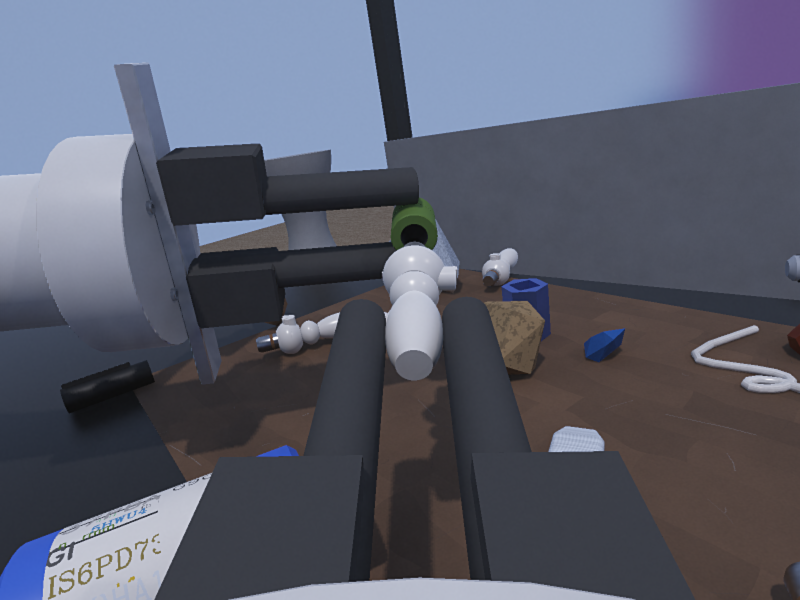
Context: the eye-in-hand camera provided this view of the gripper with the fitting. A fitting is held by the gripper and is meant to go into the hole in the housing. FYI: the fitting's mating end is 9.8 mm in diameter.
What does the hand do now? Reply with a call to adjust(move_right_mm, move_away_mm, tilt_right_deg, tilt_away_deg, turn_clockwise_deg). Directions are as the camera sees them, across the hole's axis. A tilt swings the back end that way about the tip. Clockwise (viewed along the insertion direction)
adjust(0.0, -3.0, 1, -1, 0)
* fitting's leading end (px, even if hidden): [414, 252]
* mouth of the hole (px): [414, 237]
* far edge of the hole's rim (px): [414, 249]
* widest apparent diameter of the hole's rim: 27 px
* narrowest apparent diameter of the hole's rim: 26 px
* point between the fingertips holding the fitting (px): [414, 326]
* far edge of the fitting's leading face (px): [414, 261]
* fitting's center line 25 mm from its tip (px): [414, 283]
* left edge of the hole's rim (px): [400, 237]
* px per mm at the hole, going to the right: 2.6
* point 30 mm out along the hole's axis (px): [415, 269]
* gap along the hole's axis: 7.7 mm
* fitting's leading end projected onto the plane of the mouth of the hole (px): [414, 244]
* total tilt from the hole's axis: 1.8°
